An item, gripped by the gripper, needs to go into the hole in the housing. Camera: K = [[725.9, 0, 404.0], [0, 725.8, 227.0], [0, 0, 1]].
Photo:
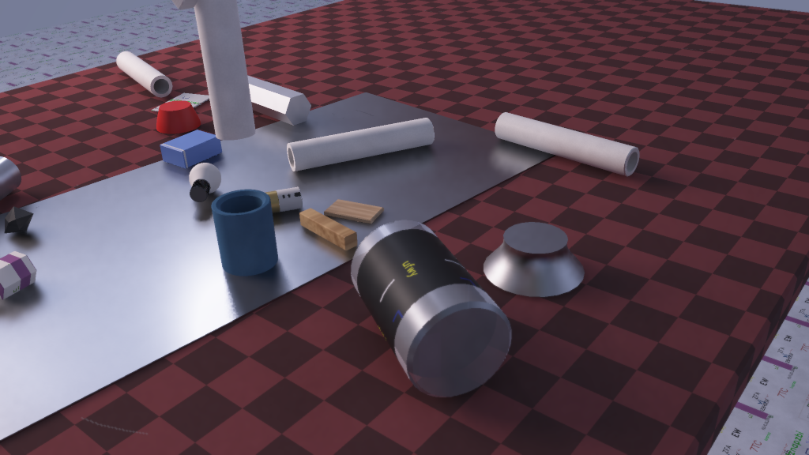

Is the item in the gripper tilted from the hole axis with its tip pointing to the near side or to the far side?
Near side
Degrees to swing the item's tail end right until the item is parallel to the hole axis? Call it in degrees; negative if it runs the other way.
0
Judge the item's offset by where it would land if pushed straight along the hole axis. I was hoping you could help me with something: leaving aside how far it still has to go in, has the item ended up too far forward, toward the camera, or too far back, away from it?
back
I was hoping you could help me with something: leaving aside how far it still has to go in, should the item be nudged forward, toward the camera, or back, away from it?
forward
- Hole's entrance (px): (240, 201)
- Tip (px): (235, 134)
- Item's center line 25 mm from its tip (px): (228, 88)
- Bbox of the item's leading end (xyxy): [215, 128, 255, 140]
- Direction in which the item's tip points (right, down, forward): [0.06, 0.91, 0.41]
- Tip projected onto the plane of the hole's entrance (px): (245, 199)
